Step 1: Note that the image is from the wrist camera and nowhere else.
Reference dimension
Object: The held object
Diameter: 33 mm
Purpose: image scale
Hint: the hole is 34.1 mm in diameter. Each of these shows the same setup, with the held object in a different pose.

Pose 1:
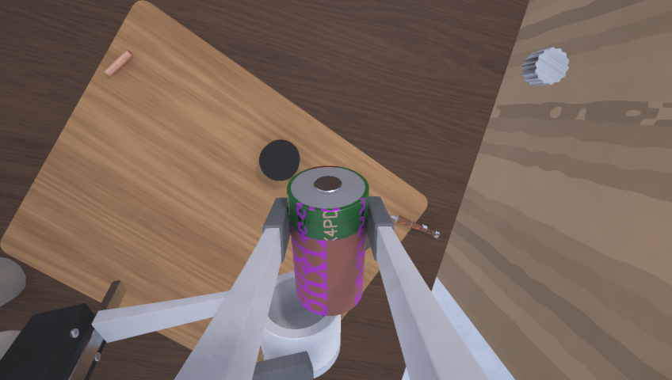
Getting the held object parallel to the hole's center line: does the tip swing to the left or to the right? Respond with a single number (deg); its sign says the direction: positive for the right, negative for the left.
0
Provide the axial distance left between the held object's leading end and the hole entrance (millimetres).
12.3 mm

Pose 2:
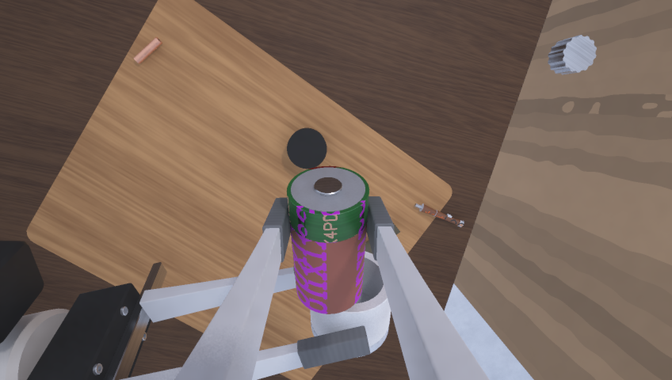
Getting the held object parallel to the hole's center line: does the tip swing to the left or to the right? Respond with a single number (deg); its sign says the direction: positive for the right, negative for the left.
0
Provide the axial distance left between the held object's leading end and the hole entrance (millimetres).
1.8 mm

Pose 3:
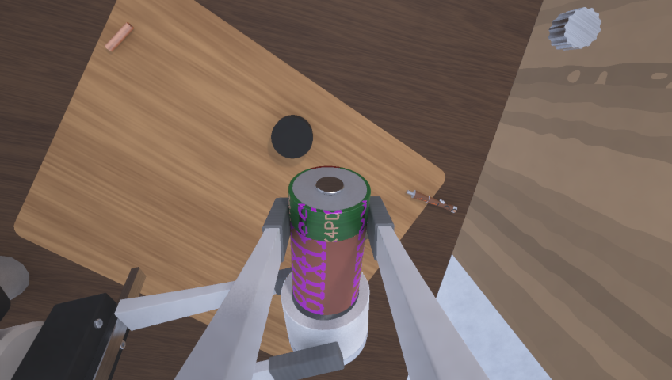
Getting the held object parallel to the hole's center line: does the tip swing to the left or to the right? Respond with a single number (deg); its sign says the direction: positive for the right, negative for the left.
4
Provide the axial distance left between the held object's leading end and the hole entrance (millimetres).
2.5 mm

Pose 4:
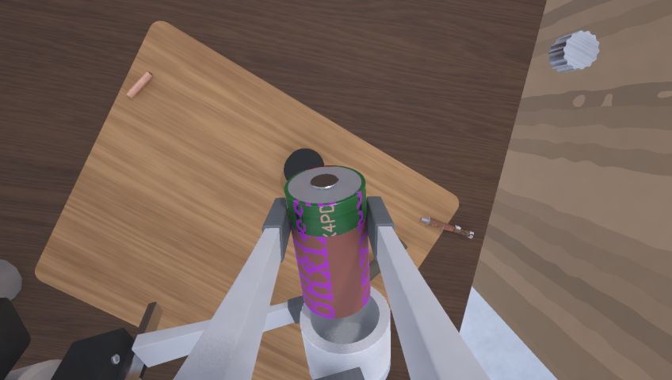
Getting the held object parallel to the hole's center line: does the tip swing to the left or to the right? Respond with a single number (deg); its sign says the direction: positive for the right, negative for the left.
0
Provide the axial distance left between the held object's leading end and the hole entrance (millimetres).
10.1 mm

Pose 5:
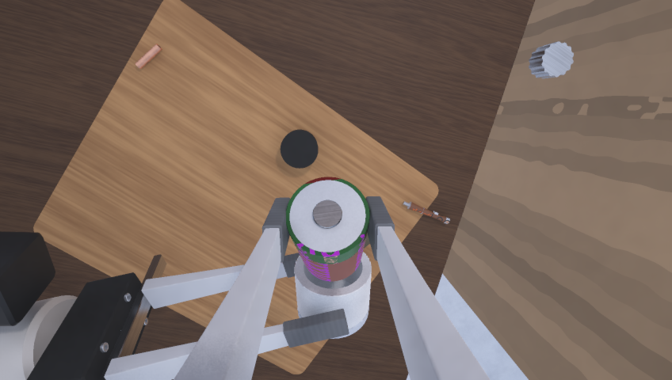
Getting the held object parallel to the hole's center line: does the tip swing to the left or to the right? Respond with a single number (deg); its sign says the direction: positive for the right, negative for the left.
-2
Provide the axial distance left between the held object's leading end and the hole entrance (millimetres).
14.2 mm

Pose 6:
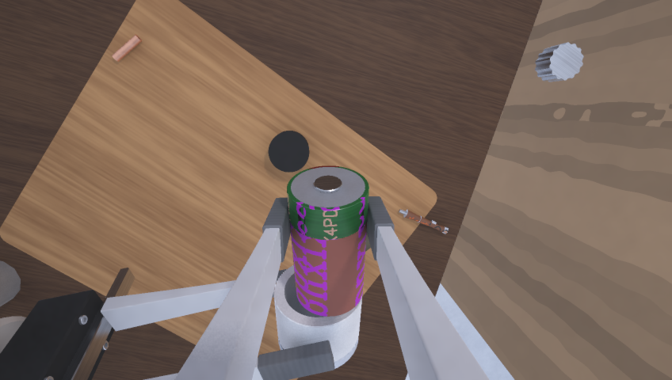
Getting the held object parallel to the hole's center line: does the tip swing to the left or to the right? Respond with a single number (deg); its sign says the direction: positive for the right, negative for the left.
-1
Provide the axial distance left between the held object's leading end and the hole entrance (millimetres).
2.4 mm
